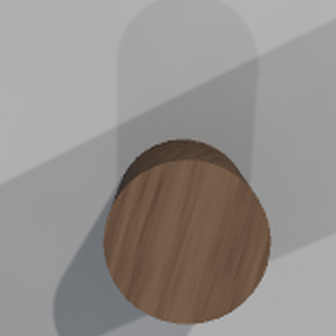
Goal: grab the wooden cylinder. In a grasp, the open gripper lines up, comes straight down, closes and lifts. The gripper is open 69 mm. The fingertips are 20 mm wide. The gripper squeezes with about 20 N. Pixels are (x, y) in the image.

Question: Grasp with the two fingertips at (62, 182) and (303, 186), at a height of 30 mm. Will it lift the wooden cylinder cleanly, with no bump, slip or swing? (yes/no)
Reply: yes
